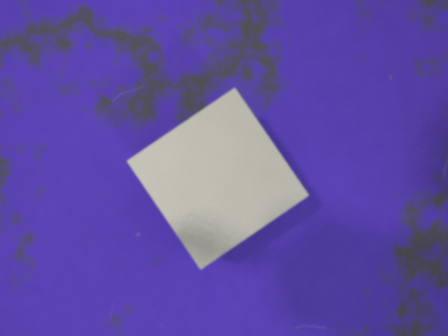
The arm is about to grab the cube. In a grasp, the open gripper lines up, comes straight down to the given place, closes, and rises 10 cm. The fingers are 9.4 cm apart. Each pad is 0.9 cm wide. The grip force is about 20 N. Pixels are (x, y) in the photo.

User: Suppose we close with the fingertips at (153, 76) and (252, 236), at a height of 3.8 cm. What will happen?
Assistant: It's held firmly, and lifts cleanly.
